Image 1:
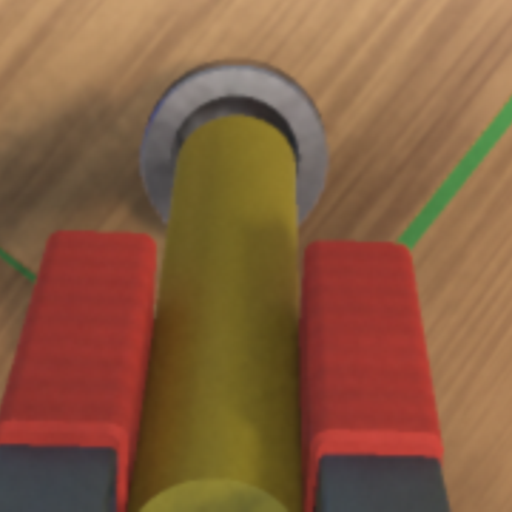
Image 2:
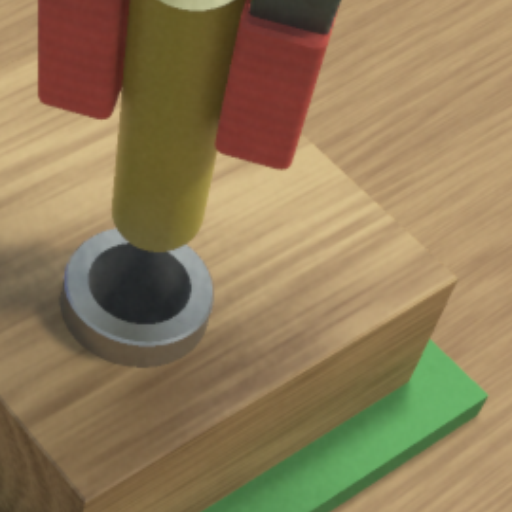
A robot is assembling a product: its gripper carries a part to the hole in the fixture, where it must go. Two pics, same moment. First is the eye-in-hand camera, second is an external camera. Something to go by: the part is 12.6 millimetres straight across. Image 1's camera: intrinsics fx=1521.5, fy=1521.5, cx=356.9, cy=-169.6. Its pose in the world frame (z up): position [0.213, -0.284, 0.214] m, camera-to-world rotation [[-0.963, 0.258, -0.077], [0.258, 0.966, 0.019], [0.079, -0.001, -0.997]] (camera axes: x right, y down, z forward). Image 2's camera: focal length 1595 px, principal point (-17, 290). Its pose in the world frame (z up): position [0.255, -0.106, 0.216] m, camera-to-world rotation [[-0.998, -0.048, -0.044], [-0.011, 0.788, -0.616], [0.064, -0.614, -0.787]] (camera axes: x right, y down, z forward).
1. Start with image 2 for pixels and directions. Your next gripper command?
Tilt the part's rear end 2.1 degrees to the right and 14.7 degrees away from the viewer, pivoting on its tip. Shift the part 1.8 mm toward the viewer. Then guide it straight in.
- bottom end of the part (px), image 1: (235, 170)
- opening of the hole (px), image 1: (234, 159)
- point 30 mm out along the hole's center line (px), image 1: (234, 227)
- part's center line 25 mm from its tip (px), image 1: (228, 300)
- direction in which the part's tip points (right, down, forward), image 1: [-0.05, -0.25, 0.97]
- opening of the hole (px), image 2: (139, 282)
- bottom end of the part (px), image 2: (157, 210)
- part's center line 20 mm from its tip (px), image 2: (168, 137)
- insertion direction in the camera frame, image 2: [-0.06, 0.61, 0.79]
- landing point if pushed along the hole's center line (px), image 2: (143, 273)
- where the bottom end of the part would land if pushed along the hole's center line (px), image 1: (236, 143)
